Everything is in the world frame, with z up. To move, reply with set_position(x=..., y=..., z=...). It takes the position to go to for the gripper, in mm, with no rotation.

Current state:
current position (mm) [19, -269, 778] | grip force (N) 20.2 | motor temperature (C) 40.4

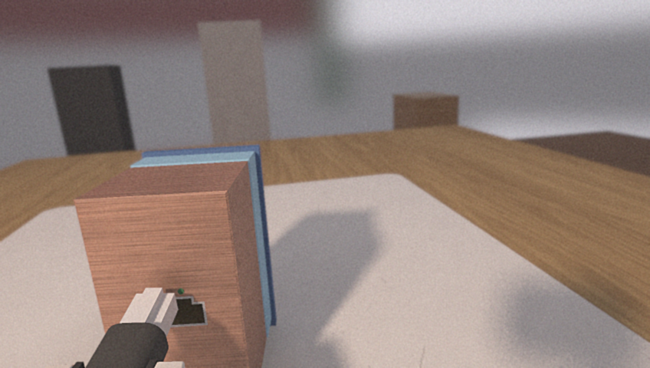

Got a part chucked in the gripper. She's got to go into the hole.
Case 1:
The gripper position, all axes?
[19, -269, 778]

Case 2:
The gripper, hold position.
set_position(x=19, y=-269, z=778)
